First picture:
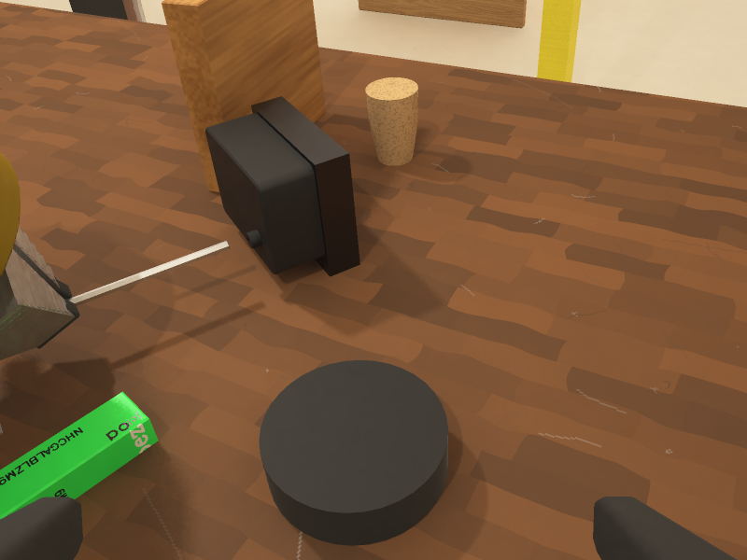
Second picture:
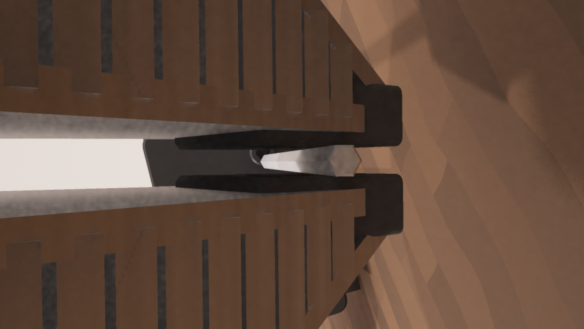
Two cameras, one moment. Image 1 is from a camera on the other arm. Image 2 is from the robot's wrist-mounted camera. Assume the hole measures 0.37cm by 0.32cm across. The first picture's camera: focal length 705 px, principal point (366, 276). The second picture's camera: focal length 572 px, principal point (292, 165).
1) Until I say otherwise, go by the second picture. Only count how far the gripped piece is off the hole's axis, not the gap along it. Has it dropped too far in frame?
Yes
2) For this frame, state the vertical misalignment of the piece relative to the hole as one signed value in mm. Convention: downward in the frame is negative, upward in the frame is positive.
-2 mm
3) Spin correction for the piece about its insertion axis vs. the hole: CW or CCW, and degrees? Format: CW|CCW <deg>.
CCW 13
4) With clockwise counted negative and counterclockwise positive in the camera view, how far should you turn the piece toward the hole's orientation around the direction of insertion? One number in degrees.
+13°
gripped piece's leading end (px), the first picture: (228, 244)
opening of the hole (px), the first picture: (248, 241)
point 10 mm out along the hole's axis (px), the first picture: (223, 250)
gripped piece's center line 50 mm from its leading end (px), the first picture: (92, 295)
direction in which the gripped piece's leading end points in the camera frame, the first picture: [0.86, -0.36, 0.35]
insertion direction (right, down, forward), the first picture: [0.87, -0.36, 0.34]
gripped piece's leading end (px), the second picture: (267, 161)
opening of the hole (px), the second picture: (263, 152)
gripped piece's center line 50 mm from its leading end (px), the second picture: (299, 161)
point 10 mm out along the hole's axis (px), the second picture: (266, 151)
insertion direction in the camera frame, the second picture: [-0.14, -0.01, 0.99]
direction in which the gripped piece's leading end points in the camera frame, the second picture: [-0.13, -0.01, 0.99]
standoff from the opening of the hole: 7 mm
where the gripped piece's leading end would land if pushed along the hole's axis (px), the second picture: (264, 161)
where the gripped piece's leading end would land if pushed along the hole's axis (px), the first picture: (246, 237)
